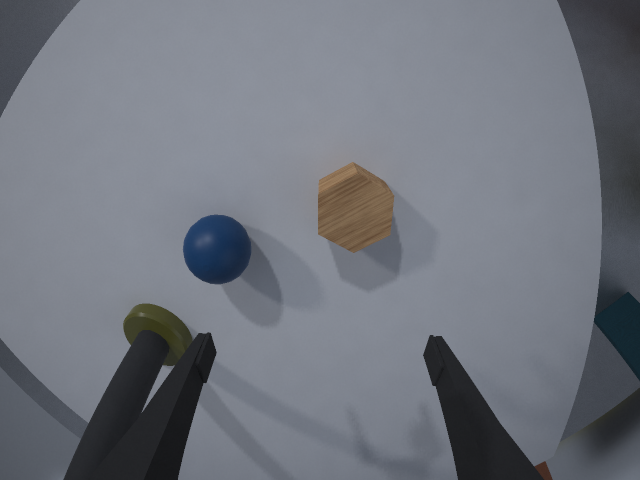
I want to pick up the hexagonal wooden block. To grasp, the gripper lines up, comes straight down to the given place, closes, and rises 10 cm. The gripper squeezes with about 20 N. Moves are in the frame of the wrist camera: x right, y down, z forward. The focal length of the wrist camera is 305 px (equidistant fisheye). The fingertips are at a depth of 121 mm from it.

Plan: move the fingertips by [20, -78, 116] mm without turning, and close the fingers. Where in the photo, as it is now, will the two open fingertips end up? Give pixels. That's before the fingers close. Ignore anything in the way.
[287, 197] and [402, 199]

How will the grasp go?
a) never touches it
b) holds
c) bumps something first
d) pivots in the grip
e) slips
b
